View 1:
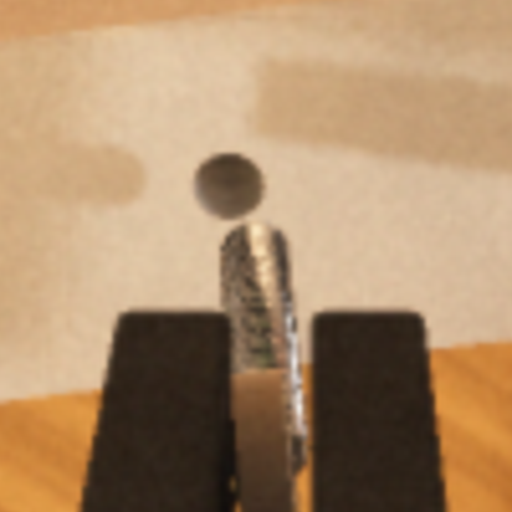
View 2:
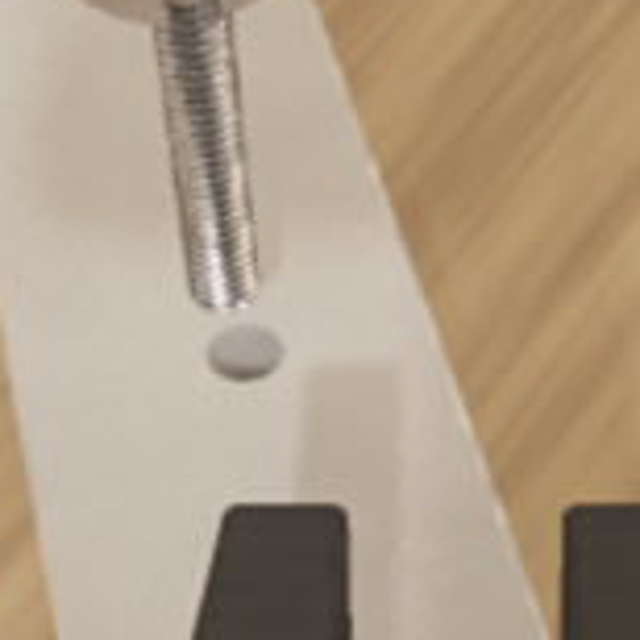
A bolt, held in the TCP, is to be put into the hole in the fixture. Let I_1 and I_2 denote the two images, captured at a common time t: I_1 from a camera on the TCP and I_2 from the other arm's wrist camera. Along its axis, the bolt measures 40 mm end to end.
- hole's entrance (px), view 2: [245, 353]
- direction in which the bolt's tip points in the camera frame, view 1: [-0.05, -0.36, 0.93]
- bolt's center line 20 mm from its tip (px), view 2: [197, 65]
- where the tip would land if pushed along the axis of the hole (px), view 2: [232, 375]
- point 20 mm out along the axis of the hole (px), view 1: [225, 310]
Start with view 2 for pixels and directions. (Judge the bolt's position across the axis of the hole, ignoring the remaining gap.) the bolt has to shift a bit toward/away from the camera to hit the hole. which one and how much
away, 2.0 mm
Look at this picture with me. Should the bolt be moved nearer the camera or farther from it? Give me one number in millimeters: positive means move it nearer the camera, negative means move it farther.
-2.0 mm
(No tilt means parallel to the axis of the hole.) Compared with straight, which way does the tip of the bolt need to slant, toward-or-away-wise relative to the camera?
Toward the camera
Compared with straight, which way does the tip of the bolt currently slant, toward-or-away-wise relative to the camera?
Away from the camera
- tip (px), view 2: [224, 288]
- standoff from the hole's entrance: 0.0087 m
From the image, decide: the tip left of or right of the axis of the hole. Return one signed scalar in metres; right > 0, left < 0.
-0.0010
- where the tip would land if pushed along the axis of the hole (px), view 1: [254, 199]
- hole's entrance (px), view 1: [228, 186]
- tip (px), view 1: [254, 249]
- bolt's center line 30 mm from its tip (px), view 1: [268, 484]
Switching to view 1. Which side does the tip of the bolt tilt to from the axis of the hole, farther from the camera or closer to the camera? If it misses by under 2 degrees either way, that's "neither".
neither
